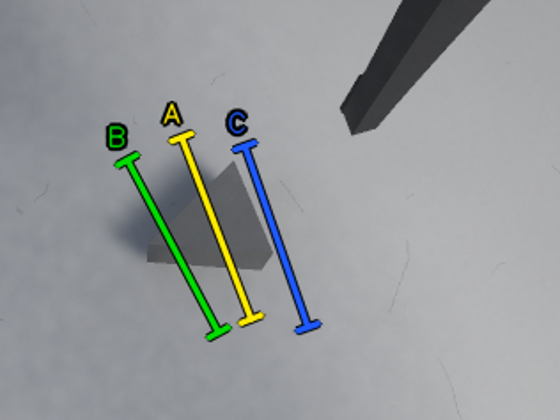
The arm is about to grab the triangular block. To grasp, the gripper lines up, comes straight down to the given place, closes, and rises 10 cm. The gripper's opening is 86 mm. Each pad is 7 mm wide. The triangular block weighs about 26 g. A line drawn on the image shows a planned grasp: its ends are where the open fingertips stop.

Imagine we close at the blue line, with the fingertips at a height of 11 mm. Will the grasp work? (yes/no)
no
